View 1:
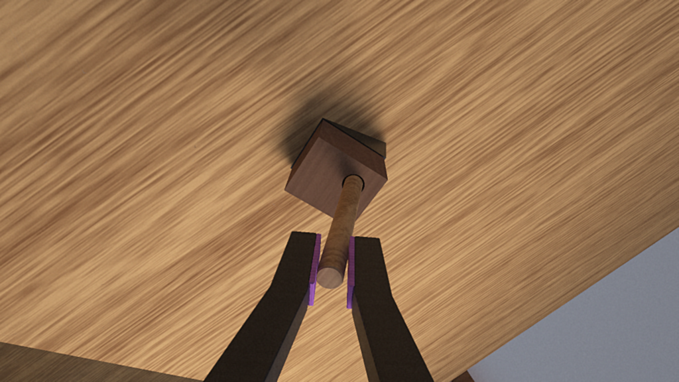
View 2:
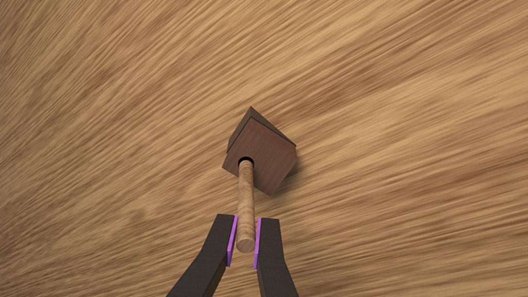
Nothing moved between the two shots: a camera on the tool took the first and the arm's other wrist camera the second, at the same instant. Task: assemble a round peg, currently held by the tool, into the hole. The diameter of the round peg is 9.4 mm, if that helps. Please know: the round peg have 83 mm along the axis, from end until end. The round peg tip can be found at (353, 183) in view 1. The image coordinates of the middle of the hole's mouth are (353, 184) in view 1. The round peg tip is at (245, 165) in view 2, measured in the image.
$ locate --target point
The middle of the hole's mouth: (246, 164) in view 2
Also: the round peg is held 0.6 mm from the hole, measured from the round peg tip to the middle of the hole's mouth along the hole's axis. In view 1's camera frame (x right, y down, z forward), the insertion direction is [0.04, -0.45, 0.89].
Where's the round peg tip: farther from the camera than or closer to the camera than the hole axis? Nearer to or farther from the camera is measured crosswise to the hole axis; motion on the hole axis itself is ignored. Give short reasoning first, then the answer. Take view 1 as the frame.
View 1: tip at (353, 183), hole at (353, 184)
View 2: tip at (245, 165), hole at (246, 164)
Let g be the gap along the axis, d the offset away from view 1's camera, and s the offset to the right in view 1
s ≈ 0.2 mm
In view 1 it looks -0.7 mm out along the axis: 0.43 g + 0.9 d = -0.7
In view 2 it looks 1.2 mm out along the axis: 0.41 g - 0.89 d + 0.21 s = 1.2
Solving: g = 0.6 mm, d = -1.0 mm
Answer: Closer
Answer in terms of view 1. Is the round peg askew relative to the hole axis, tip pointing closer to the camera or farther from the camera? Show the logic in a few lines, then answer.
If it were straight, the round peg would be seen about 26° from end-on
It's seen about 23° from end-on
Its back end leans 26 - 23 = 3° closer to the camera, so its tip points farther from the camera
Answer: Farther
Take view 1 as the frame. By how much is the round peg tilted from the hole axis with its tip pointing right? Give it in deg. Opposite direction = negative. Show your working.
Tip at (353, 183)
50 mm back along its center line: (341, 230)
If it were straight, that would be at (353, 236)
The difference has a component of 11.7 px left
At about 2.48 px/mm, that's 11.7 / 2.48 = 4.7 mm
Its back end leans asin(4.7 / 50) = 5° that way, so its tip points right
Answer: 5
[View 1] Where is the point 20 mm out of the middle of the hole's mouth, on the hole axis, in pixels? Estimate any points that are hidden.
(353, 202)
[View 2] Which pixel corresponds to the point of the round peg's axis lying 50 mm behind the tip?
(246, 205)
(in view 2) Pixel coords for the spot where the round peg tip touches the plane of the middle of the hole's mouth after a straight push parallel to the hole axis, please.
(245, 165)
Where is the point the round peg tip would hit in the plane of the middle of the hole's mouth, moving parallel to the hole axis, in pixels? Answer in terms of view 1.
(353, 182)
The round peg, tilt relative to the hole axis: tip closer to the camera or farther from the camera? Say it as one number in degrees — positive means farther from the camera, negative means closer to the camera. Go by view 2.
-2
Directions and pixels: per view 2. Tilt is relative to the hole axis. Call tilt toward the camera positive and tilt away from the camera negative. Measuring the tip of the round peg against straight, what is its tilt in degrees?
+2°
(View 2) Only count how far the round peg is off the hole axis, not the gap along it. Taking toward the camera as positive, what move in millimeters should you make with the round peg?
1.1 mm
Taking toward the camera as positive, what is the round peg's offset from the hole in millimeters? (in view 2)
-1.1 mm
